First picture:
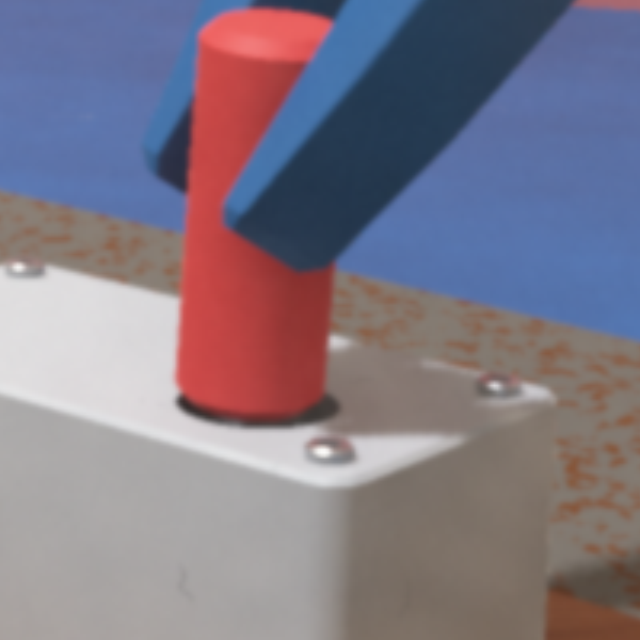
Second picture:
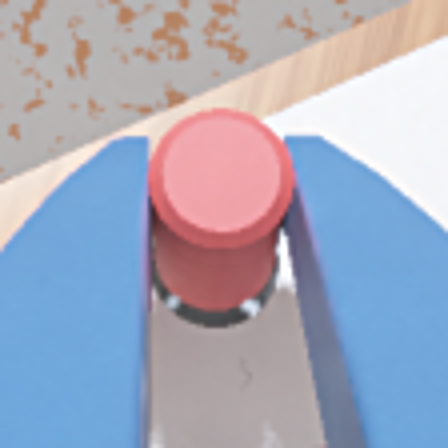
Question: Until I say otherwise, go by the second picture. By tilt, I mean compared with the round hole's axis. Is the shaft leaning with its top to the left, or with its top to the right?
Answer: Top to the left
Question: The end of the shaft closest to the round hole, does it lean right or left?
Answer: It leans right.
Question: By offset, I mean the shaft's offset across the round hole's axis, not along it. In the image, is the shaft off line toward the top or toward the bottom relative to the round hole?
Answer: Toward the top
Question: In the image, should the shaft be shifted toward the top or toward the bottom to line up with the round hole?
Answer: Toward the bottom
